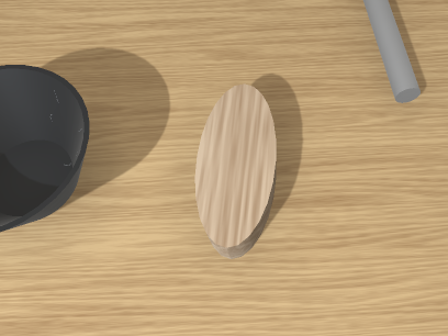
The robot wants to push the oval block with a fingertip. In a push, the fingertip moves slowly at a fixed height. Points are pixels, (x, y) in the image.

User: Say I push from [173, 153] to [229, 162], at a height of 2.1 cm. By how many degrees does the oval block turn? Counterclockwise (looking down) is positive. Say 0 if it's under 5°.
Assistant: 0
